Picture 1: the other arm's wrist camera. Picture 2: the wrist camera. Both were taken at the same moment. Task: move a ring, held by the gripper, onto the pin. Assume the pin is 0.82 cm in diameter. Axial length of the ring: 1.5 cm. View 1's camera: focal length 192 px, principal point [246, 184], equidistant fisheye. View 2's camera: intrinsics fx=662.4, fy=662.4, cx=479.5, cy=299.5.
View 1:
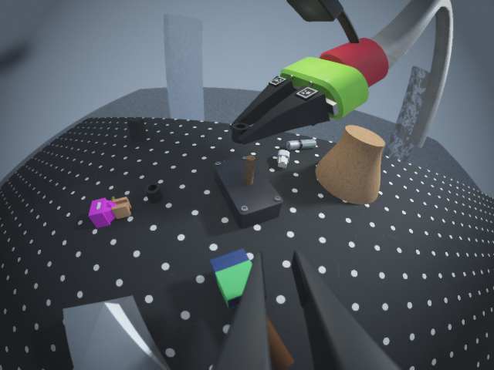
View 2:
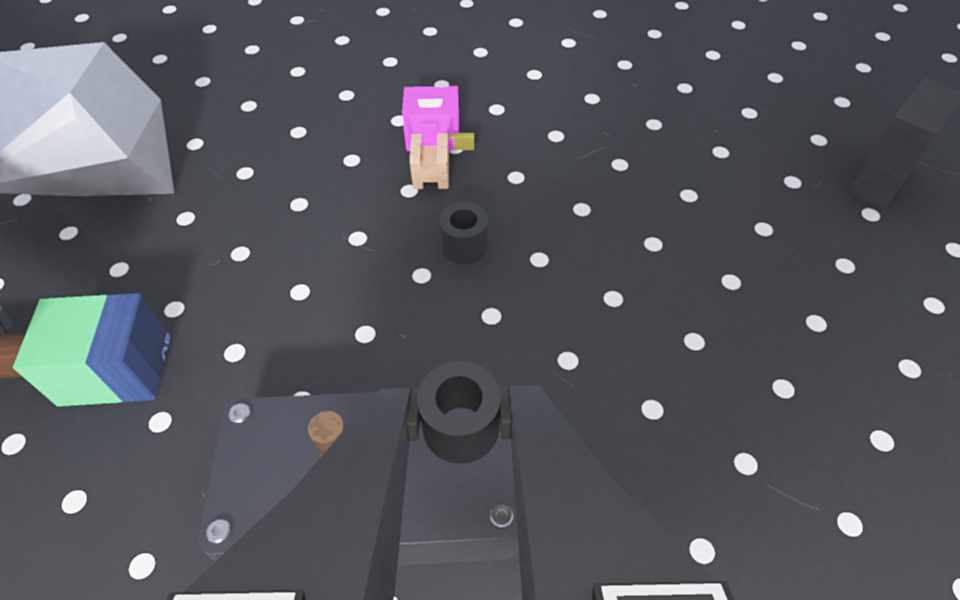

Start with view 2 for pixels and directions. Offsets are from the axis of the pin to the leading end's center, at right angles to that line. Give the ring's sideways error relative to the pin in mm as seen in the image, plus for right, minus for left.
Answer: +30.4 mm
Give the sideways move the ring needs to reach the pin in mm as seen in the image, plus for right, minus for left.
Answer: -30.4 mm
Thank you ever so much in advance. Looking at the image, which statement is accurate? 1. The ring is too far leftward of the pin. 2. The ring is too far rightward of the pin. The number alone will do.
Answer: 2
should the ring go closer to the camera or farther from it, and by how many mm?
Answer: farther from the camera, 11.4 mm
